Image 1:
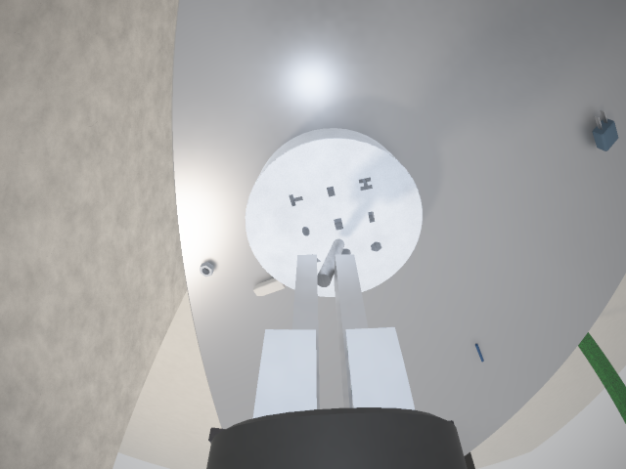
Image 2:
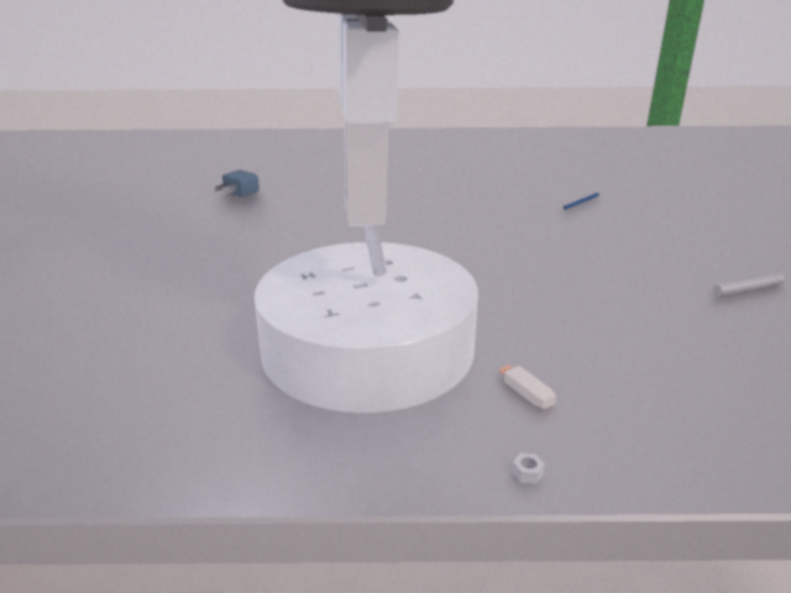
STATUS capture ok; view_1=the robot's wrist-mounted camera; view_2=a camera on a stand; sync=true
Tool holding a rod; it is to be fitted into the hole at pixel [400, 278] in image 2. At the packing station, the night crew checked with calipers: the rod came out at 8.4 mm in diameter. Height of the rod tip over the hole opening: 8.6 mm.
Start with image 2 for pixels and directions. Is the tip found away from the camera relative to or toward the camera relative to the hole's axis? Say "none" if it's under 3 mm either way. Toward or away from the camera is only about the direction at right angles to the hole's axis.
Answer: toward
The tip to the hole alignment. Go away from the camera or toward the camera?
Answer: away
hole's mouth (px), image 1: [345, 253]
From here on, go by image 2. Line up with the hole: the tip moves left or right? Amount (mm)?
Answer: right, 12.6 mm
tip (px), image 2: [379, 272]
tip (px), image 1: [338, 244]
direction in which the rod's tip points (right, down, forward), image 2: [0.14, 0.72, 0.68]
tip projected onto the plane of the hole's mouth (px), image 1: [337, 238]
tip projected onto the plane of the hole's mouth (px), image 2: [379, 284]
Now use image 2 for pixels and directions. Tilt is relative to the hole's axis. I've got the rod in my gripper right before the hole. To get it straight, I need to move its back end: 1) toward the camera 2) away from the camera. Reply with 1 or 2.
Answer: 2
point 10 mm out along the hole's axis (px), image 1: [346, 260]
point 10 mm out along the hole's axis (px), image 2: [400, 264]
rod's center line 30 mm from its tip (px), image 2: [371, 233]
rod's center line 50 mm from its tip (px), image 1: [325, 275]
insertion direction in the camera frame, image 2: [0.01, 0.87, 0.48]
